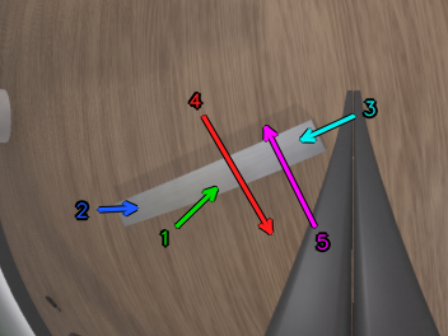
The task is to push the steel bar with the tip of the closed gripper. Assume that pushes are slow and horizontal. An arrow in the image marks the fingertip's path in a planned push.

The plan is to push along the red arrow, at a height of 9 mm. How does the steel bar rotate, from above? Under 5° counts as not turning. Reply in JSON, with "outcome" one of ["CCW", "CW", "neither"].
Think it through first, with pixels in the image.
The push goes from (203, 117) to (270, 231).
In the image, it goes mostly down.
The center of mass is at (200, 184).
The push's line passes right of the center of mass.
Pushing down, right of the center of mass, turns it clockwise.
Answer: {"outcome": "CW"}
